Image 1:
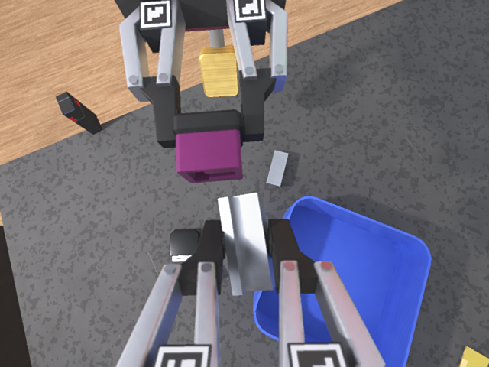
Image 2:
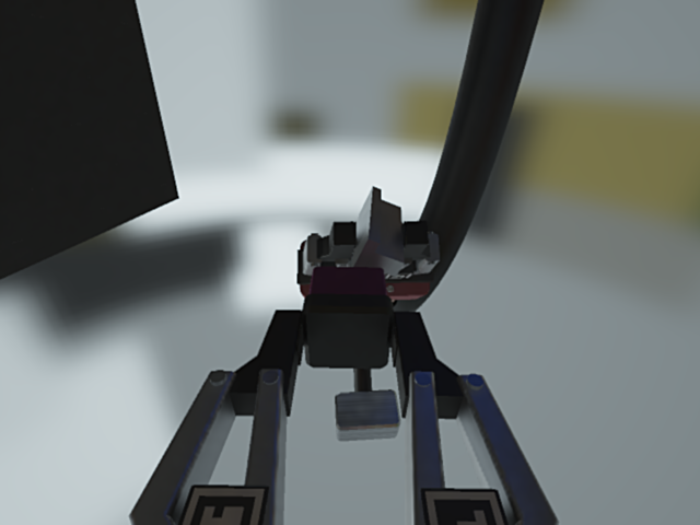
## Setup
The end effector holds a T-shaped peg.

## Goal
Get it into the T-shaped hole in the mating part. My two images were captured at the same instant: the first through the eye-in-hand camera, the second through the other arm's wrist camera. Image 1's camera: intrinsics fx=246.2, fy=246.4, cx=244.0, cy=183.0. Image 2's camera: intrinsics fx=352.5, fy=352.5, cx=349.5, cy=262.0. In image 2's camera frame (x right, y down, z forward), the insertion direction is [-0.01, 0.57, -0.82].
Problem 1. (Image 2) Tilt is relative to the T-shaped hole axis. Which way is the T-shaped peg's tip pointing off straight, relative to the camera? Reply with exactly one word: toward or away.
away
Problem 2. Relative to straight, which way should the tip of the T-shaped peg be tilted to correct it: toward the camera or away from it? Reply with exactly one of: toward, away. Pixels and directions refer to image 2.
toward
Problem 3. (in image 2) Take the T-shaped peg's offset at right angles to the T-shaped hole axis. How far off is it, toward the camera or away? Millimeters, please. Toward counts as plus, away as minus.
+9.0 mm
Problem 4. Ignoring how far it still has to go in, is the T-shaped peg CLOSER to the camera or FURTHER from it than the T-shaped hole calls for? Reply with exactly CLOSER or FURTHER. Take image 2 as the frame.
CLOSER
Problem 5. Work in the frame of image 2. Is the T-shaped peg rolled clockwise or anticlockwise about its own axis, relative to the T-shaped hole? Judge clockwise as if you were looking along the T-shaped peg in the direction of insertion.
Anticlockwise
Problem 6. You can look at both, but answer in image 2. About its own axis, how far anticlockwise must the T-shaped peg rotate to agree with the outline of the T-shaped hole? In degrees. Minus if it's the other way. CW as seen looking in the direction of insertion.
-21
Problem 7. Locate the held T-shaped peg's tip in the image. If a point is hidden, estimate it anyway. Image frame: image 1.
[242, 195]
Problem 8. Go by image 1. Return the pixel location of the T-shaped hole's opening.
[213, 175]
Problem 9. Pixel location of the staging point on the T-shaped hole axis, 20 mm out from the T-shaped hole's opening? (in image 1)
[215, 216]
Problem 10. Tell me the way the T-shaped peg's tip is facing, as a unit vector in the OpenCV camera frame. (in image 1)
[-0.16, -0.98, 0.09]
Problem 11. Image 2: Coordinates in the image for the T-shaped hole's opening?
[348, 294]
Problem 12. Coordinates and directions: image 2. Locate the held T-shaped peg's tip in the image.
[379, 263]
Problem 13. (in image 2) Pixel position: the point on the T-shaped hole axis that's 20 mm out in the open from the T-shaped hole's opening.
[348, 267]
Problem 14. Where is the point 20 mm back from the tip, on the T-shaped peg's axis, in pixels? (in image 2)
[380, 236]
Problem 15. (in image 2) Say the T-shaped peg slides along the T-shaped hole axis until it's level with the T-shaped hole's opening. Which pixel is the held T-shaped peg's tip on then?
[381, 276]
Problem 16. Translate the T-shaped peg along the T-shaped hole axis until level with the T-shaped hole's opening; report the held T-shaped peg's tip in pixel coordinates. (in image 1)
[240, 177]
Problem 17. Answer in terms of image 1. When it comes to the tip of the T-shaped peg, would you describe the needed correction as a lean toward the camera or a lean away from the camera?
Away
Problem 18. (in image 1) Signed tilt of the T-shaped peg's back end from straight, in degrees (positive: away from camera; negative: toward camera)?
+5°
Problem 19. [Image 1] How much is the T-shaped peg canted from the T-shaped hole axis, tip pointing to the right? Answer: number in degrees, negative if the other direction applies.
-5
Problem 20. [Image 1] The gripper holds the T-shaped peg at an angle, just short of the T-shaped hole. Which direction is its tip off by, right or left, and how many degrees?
Left, 5 degrees
